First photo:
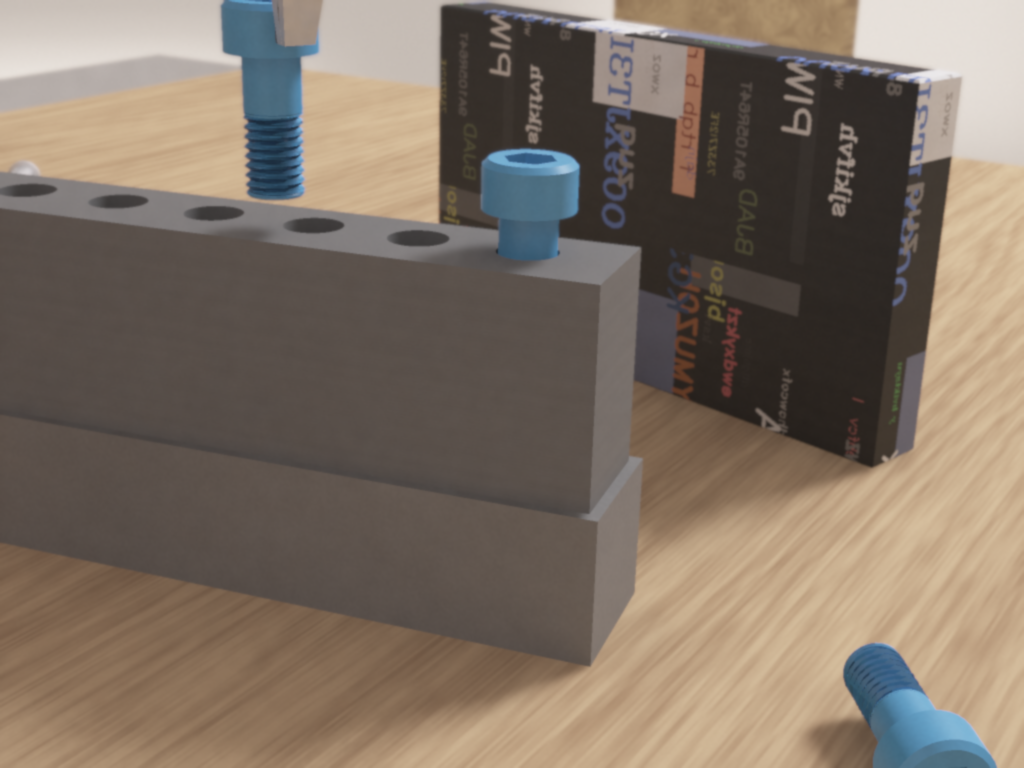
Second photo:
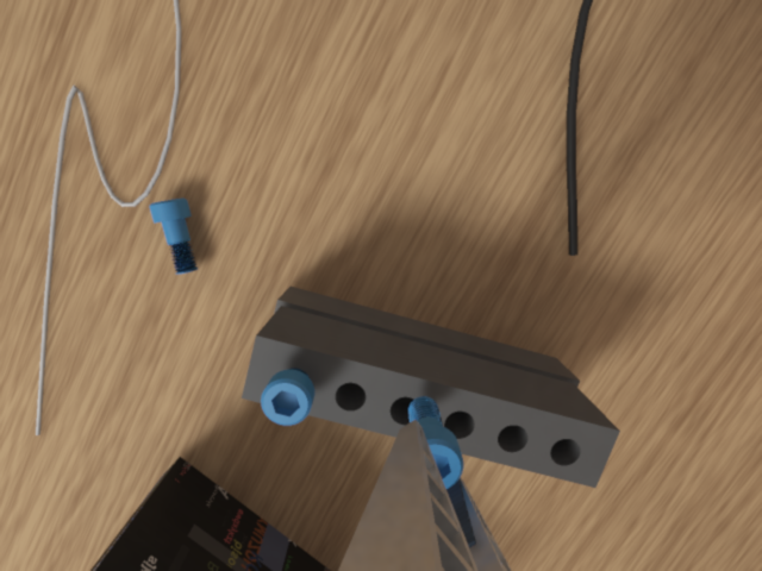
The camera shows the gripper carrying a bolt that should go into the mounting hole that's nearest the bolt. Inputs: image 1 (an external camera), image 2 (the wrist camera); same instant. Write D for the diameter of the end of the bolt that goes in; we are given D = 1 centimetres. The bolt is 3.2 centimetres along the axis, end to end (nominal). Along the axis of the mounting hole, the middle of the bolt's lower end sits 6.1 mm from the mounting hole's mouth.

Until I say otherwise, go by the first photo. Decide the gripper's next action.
Move the bolt 6 mm right and 2 mm farther from the camera. Then slide it straight in.
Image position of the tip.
[275, 194]
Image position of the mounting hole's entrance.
[313, 225]
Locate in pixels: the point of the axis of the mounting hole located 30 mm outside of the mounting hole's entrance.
[309, 46]
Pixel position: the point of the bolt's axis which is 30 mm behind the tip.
[269, 10]
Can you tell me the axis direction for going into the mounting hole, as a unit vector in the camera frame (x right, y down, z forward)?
[-0.03, 0.93, 0.36]
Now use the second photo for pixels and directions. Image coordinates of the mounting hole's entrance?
[405, 411]
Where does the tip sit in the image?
[423, 409]
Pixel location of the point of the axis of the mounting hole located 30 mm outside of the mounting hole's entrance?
[411, 463]
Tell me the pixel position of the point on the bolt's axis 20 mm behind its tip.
[429, 443]
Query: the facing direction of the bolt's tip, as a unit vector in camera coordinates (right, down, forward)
[0.00, -0.21, 0.98]
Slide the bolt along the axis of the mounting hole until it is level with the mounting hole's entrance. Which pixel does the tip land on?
[421, 400]
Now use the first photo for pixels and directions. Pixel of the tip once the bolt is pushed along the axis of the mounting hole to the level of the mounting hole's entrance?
[276, 229]
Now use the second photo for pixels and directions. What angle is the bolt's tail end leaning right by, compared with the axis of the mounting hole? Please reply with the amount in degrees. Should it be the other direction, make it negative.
0
